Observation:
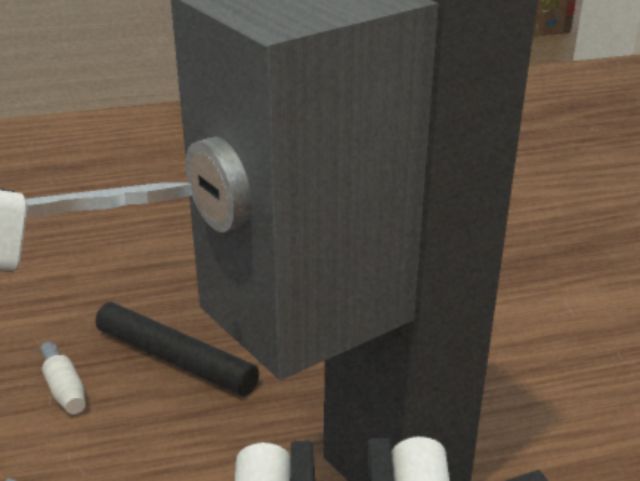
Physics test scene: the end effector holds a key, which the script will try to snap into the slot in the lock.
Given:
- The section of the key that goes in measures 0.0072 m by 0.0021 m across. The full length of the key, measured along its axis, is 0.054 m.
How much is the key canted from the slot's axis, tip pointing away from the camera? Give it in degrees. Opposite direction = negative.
6

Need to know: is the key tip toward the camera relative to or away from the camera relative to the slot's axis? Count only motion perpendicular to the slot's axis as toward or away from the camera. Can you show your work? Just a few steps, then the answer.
Tip at (188, 188), slot at (209, 187)
Gap along the axis ≈ 5.7 mm
Pushed straight in, it lands at (216, 180)
Its miss has a component of 9.1 px toward the camera
Scale that way ≈ 2.33 px/mm
Offset = 9.1 / 2.33 = 3.9 mm
=> toward

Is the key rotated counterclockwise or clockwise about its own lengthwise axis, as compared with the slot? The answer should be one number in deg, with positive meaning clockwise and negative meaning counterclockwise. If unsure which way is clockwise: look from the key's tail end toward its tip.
-16

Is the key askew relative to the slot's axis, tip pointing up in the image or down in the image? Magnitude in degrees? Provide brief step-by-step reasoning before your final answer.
Tip at (188, 188)
20 mm back along its center line: (84, 202)
If it were straight, that would be at (85, 221)
The difference has a component of 19.2 px up in the image
At about 6.1 px/mm, that's 19.2 / 6.1 = 3.1 mm
Its tail end leans asin(3.1 / 20) = 9° that way, so its tip points down in the image
=> down, 9°

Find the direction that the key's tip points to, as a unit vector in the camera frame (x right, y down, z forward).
[0.77, -0.21, 0.60]

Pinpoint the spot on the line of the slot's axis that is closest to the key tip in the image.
(182, 196)
